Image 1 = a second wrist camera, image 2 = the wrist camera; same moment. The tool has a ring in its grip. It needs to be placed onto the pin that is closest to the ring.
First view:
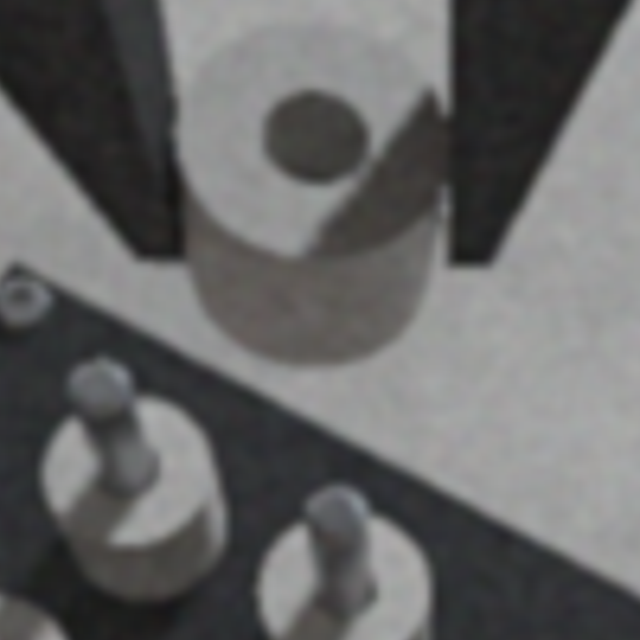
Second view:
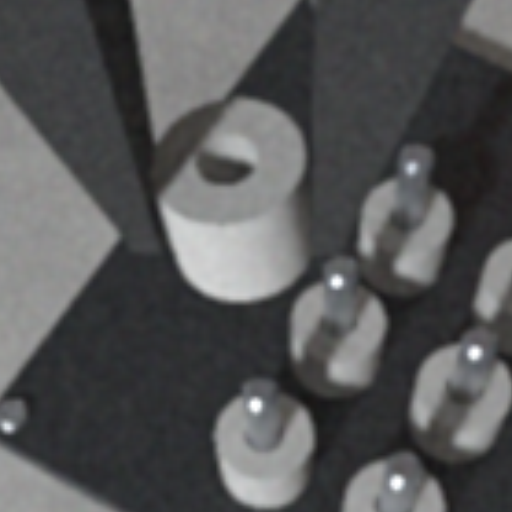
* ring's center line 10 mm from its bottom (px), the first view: (313, 180)
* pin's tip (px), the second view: (260, 390)
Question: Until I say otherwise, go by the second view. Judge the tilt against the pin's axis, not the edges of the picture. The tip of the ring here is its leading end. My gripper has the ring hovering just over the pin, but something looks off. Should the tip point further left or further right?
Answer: Further left.
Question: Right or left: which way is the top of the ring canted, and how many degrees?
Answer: Left, 5 degrees
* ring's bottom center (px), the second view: (245, 242)
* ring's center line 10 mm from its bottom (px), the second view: (233, 188)
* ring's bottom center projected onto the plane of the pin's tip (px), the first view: (337, 513)
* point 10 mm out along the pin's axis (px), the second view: (257, 361)
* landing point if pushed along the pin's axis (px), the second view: (259, 390)
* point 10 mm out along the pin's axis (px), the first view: (330, 463)
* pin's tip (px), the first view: (335, 513)
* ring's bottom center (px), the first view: (309, 261)
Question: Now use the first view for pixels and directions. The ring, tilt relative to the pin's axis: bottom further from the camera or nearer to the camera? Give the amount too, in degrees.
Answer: further, 3°
